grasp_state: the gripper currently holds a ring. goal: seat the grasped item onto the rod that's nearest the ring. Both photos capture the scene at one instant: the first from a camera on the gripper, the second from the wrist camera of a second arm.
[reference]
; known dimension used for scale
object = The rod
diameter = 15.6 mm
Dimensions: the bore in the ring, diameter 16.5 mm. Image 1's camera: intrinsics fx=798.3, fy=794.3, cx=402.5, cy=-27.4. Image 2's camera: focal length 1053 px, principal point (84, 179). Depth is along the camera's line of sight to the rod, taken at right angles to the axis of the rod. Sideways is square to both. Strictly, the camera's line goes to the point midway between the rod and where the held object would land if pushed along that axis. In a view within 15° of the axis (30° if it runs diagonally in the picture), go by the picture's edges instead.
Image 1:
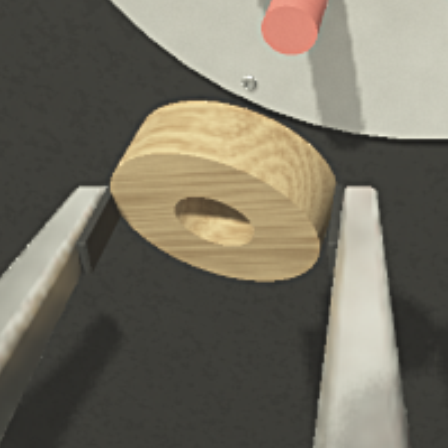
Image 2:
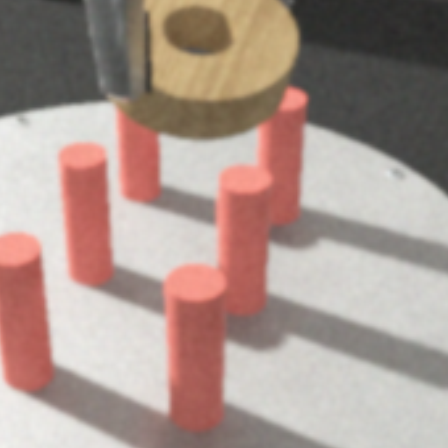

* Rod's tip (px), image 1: (289, 30)
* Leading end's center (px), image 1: (238, 168)
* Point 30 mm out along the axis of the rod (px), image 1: (265, 91)
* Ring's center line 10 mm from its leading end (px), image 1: (219, 210)
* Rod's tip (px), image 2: (195, 281)
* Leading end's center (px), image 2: (193, 72)
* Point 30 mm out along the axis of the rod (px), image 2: (194, 183)
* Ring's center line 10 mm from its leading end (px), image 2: (198, 39)
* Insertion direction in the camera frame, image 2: [0.06, 0.84, 0.53]
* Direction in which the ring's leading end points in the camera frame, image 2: [-0.03, 0.65, 0.76]
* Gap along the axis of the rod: 59 mm
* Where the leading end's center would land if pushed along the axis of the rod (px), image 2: (194, 279)
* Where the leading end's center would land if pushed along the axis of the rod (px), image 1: (291, 29)
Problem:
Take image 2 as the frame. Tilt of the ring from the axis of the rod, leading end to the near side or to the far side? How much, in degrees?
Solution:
Far side, 17 deg
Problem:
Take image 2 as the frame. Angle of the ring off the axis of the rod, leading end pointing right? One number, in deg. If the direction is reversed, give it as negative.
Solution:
-7
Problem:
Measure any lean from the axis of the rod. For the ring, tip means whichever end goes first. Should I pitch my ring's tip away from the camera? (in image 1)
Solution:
Yes.
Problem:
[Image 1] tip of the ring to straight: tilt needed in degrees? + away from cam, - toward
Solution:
+18°
